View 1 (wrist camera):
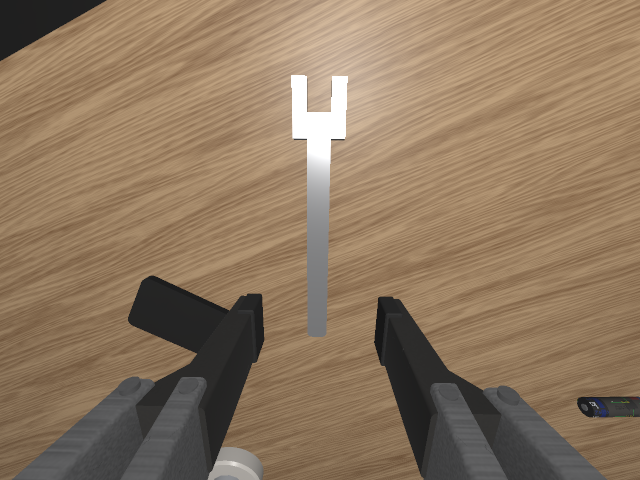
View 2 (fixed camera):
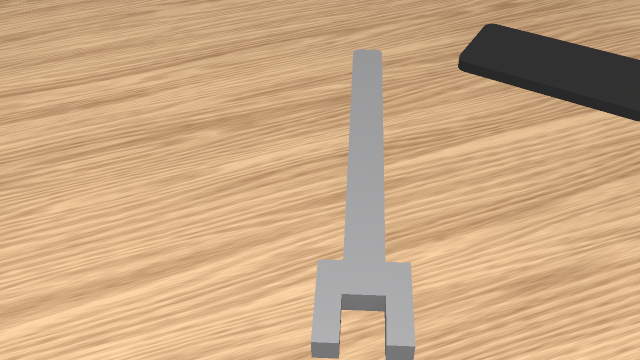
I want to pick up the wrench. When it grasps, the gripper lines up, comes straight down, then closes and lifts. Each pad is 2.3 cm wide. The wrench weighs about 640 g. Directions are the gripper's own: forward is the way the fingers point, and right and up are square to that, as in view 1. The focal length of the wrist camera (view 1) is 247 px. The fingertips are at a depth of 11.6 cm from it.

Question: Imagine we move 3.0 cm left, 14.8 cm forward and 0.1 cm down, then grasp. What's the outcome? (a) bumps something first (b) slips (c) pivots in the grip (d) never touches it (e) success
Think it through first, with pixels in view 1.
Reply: Open fingertips: [267, 236] and [318, 237]
Their height above the table: 0.3 cm
Way in: a finger hits the wrench at [319, 227].
Answer: a

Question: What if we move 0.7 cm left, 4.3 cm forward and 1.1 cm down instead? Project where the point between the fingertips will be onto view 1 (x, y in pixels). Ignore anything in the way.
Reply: [308, 295]

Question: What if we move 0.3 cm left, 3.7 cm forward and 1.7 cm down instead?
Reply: [315, 309]

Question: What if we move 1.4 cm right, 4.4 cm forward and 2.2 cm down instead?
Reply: [340, 309]

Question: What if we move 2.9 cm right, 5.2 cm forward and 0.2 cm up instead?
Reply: [363, 272]

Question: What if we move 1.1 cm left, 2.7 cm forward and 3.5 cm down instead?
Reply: [301, 343]

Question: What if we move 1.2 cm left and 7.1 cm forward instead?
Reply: [305, 263]

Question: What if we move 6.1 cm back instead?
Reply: [316, 471]

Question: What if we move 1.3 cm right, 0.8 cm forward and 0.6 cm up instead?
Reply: [345, 300]
